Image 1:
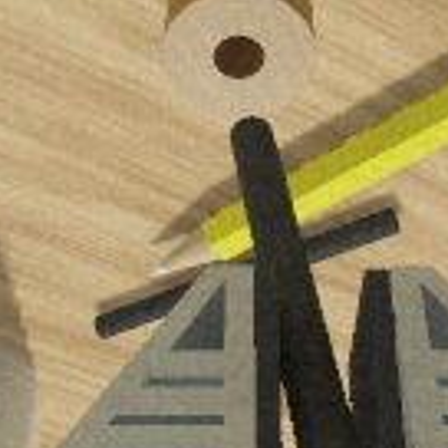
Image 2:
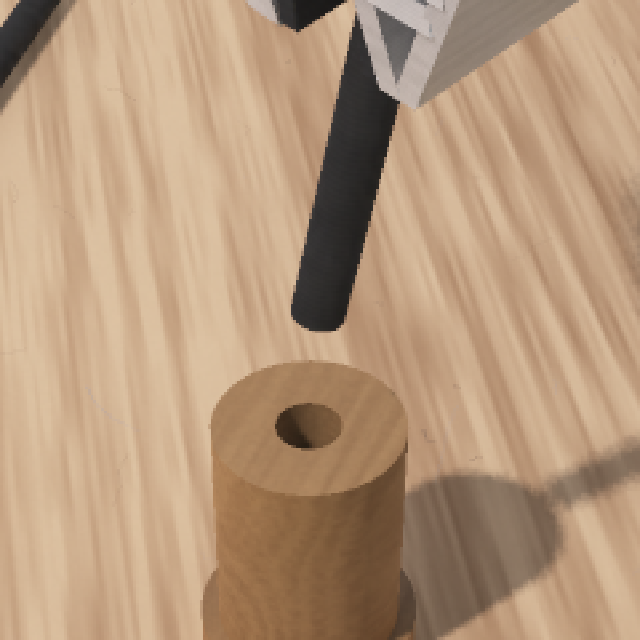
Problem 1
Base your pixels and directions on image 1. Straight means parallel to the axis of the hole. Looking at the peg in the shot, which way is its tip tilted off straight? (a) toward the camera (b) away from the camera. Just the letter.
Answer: b
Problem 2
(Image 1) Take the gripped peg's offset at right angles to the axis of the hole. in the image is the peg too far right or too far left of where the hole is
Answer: too far right
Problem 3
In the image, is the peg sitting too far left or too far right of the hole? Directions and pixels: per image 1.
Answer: Right
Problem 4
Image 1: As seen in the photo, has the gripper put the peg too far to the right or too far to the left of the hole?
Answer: It has put it too far to the right.
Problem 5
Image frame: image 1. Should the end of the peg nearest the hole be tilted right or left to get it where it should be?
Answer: right
